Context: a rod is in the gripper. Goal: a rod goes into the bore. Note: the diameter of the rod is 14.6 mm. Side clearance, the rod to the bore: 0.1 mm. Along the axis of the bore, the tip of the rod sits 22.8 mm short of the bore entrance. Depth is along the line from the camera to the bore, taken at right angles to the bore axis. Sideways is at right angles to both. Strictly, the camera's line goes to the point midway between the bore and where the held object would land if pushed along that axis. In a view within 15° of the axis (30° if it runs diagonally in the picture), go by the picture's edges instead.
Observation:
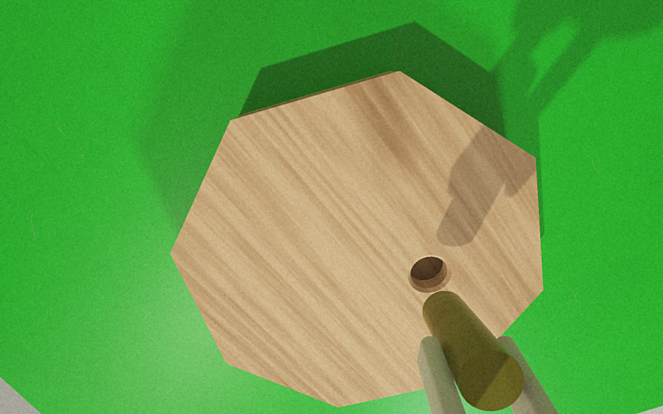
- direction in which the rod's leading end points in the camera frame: [0.05, -0.11, 0.99]
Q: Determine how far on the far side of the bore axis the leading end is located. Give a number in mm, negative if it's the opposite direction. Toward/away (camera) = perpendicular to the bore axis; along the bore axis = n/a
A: -0.8
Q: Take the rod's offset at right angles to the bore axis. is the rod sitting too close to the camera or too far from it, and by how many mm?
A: too close to the camera, 0.8 mm
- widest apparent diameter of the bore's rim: 38 px
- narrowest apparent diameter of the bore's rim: 31 px
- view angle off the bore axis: 36.2°
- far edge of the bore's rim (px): [436, 288]
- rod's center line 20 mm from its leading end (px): [464, 341]
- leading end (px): [444, 311]
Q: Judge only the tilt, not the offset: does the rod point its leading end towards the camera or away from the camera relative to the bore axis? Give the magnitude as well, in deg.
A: 15.4° away
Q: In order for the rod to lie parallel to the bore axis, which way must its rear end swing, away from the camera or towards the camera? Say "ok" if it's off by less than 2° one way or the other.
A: away
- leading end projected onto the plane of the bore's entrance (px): [425, 274]
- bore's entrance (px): [429, 274]
